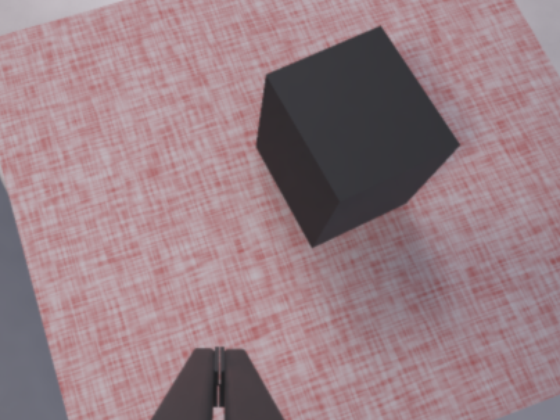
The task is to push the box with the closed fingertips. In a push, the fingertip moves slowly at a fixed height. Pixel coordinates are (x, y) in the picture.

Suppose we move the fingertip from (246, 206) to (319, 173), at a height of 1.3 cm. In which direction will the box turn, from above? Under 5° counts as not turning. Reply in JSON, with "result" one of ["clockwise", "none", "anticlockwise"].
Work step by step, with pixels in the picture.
In the picture, it goes mostly right.
The center of mass is at (343, 146). Projected to the push's height, it's at (333, 166).
The push's line passes through the center of mass.
Pushing right, through the center of mass, slides it with almost no turn.
Answer: {"result": "none"}
